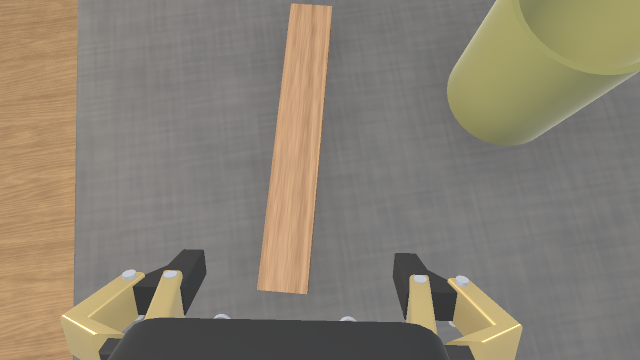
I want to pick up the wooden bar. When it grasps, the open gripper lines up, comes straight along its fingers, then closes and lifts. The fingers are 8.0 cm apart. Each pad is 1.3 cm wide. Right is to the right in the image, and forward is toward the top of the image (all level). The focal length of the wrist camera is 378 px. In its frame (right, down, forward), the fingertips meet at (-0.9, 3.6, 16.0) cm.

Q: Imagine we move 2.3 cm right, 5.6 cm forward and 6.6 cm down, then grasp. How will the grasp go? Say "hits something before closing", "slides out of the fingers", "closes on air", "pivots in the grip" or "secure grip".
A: hits something before closing

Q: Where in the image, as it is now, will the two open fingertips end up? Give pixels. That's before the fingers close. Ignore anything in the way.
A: (279, 175) and (406, 177)

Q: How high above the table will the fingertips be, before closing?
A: 1.9 cm
